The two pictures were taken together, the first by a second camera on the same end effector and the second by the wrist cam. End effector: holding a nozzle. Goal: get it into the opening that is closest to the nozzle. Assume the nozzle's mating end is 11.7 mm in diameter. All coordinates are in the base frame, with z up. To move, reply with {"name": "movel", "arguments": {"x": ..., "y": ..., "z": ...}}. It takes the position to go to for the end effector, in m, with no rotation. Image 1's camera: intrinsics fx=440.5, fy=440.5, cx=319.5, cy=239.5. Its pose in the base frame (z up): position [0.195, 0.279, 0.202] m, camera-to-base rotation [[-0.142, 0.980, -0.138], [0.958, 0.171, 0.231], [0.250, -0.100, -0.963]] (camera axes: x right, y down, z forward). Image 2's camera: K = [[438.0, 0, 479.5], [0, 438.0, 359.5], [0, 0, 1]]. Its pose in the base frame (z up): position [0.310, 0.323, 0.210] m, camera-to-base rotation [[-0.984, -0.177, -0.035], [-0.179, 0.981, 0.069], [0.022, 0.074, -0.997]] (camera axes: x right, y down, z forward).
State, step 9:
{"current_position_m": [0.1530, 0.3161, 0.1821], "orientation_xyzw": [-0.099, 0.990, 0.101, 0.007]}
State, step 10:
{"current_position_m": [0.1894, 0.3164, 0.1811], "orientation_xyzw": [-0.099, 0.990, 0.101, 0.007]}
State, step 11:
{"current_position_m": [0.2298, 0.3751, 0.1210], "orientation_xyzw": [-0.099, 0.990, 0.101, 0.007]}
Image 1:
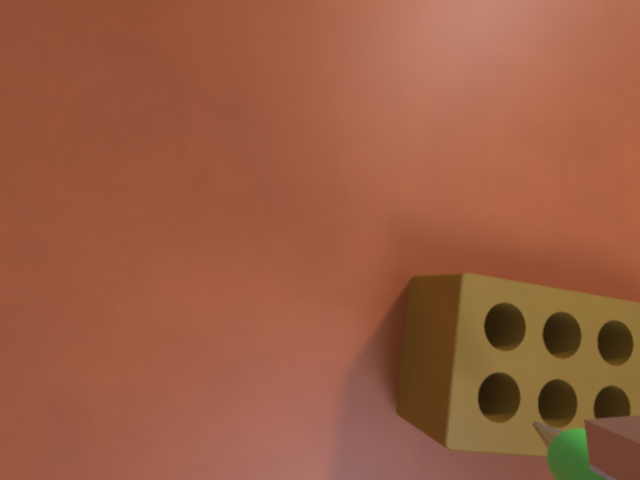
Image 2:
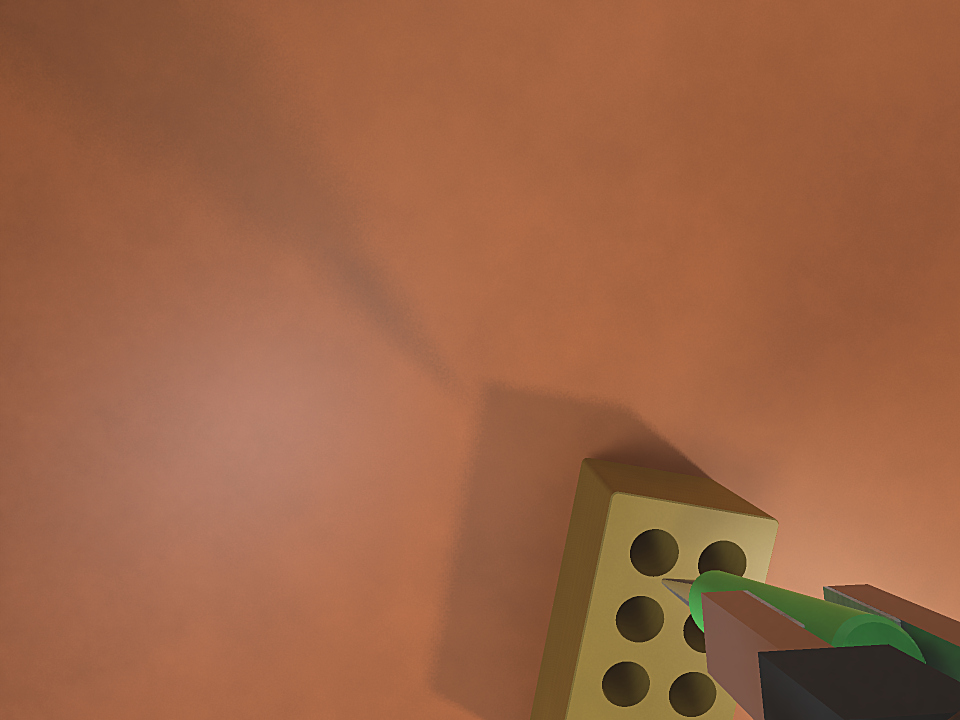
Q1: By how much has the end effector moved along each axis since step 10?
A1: [0.0404, 0.0587, -0.0601]

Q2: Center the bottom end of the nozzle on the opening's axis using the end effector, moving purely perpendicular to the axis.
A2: {"name": "movel", "arguments": {"x": 0.2252, "y": 0.3742, "z": 0.1210}}

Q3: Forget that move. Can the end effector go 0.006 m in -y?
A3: {"name": "movel", "arguments": {"x": 0.2298, "y": 0.3691, "z": 0.1210}}
